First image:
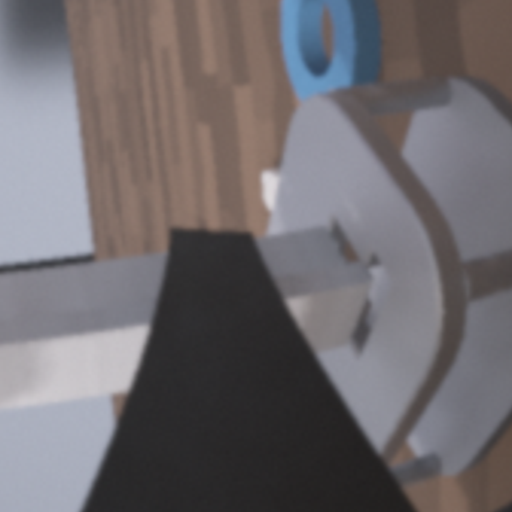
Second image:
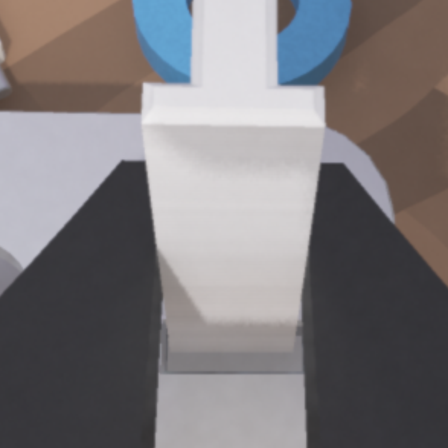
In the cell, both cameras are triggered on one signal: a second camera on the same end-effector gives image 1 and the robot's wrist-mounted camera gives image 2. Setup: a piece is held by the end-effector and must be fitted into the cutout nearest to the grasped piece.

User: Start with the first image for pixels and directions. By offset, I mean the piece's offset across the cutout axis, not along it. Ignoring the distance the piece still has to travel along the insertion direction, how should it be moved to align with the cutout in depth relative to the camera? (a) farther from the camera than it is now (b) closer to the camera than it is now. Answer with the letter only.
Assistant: b
